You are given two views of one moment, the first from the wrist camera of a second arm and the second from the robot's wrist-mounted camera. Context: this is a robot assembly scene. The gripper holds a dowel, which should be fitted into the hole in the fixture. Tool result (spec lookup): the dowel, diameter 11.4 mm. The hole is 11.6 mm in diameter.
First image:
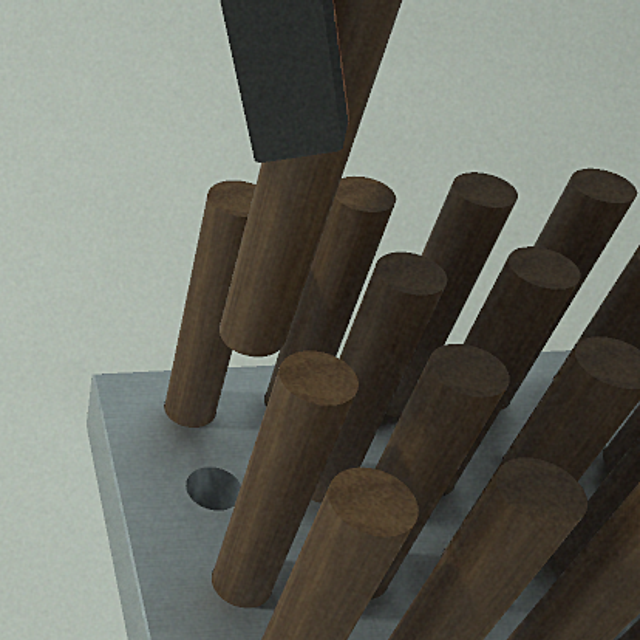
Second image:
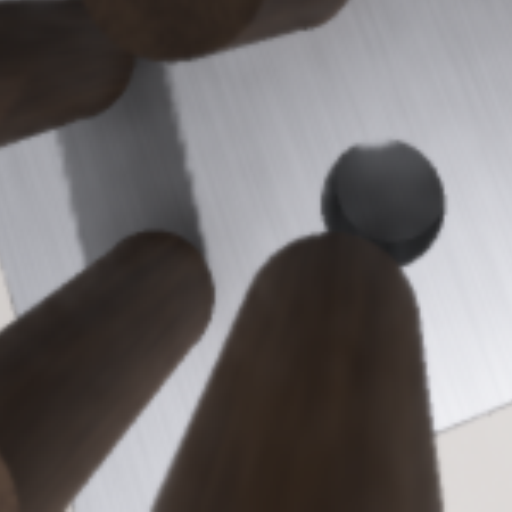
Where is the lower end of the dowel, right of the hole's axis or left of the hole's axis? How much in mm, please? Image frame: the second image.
Left, 0.5 mm

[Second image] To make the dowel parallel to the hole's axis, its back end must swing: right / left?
Left

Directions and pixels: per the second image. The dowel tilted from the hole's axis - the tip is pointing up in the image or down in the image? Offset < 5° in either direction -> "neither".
neither

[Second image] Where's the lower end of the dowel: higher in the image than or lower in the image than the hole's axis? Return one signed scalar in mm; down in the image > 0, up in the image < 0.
1.1

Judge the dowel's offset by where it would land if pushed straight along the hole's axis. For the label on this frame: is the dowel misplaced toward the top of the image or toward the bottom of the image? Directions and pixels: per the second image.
Bottom
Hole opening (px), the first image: (214, 488)
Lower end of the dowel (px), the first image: (252, 332)
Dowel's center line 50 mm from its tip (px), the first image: (335, 54)
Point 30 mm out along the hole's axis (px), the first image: (244, 383)
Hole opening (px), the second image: (382, 203)
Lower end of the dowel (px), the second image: (330, 329)
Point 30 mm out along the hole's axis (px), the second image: (354, 272)
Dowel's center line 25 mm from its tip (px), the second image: (309, 470)
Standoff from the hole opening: 41.4 mm
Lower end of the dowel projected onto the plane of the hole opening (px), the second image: (377, 215)
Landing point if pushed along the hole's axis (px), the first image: (209, 485)

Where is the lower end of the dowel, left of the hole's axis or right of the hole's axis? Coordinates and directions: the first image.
Left

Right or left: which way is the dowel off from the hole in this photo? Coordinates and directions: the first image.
It's off to the left.
